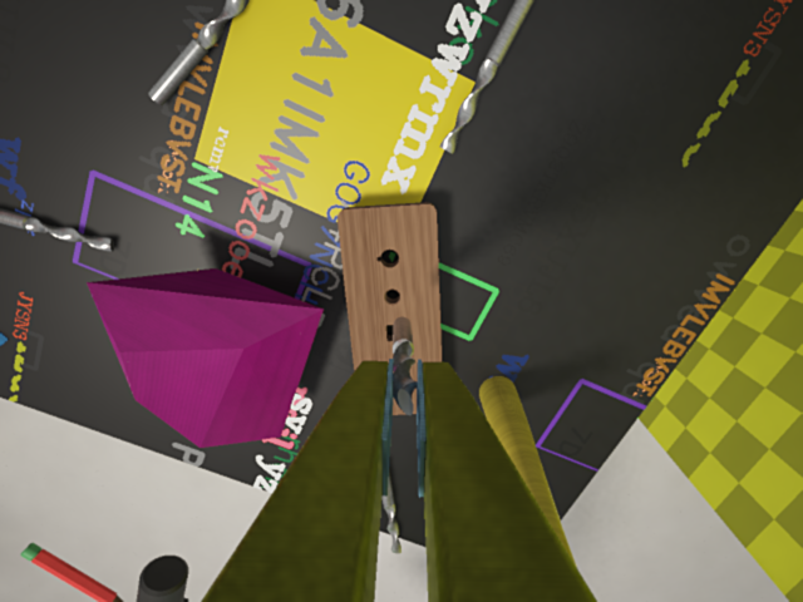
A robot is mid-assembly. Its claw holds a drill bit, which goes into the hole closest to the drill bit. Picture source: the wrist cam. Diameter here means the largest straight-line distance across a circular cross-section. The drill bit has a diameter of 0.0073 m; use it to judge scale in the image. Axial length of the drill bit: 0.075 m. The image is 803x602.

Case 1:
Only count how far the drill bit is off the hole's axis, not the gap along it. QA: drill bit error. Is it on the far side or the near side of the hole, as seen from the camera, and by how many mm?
Near side, 1 mm
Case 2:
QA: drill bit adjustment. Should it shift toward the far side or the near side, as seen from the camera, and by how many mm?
Far side, 1 mm
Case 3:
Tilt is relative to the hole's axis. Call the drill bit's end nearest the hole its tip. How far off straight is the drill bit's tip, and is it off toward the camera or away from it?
9°, away from the camera
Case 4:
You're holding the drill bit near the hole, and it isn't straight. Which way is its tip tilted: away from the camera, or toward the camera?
away
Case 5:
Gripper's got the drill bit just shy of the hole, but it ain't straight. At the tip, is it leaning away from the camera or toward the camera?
Away
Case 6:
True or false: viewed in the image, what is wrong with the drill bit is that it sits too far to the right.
True
